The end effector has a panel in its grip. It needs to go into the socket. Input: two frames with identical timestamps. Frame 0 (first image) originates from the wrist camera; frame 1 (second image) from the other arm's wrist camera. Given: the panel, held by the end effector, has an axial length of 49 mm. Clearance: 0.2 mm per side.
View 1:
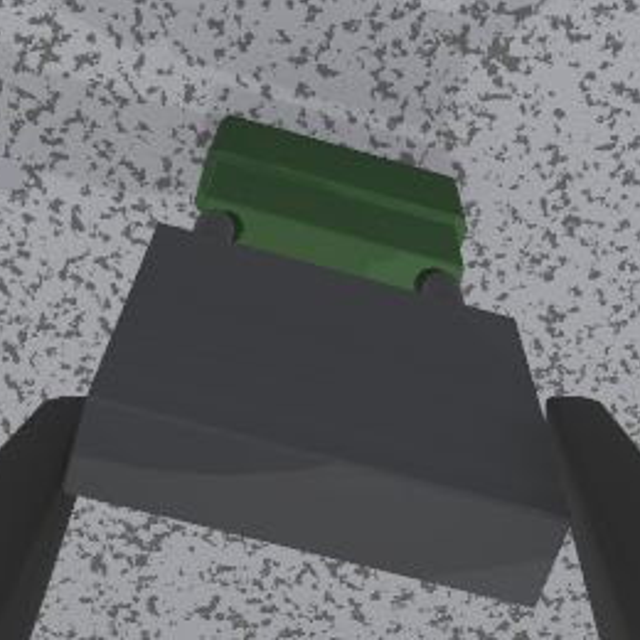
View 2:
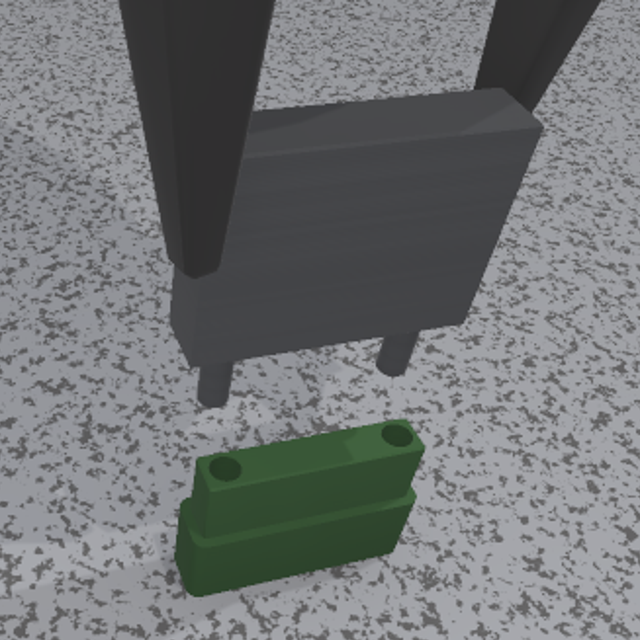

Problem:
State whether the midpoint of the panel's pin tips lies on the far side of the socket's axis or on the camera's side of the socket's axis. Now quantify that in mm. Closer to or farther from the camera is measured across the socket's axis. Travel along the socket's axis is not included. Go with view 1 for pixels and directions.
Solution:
camera's side, 6.5 mm
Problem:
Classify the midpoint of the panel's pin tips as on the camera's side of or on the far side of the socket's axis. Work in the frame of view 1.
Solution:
camera's side
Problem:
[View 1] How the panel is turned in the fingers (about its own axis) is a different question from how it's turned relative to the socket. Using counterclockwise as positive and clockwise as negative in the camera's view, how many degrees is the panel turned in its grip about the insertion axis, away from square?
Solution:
-17°
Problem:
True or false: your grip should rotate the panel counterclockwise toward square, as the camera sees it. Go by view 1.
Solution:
True
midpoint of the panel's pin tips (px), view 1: (329, 256)
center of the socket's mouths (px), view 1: (329, 256)
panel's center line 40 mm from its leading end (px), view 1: (321, 442)
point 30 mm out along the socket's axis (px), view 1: (323, 369)
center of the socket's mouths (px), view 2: (313, 451)
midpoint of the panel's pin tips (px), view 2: (303, 383)
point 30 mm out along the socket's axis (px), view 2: (347, 325)
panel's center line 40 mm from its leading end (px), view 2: (353, 182)
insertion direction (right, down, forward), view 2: [-0.05, 0.66, 0.75]
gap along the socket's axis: 11.9 mm
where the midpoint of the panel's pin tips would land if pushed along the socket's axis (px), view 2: (292, 429)
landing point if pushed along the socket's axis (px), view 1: (330, 219)
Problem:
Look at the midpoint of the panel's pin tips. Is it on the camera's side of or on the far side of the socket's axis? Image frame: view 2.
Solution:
far side
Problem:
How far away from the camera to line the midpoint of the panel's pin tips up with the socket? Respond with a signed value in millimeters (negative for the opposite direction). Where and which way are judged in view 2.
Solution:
-4.4
